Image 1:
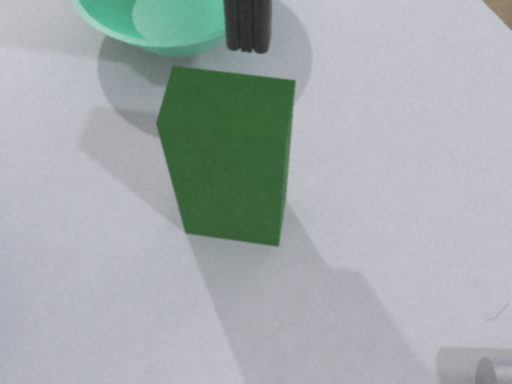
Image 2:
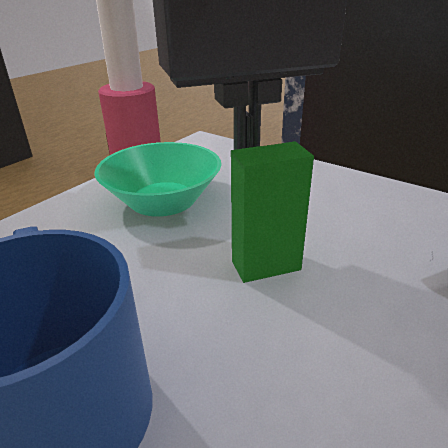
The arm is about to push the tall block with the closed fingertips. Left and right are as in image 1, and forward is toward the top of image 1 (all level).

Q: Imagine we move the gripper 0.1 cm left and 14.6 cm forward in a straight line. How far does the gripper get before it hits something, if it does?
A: All the way
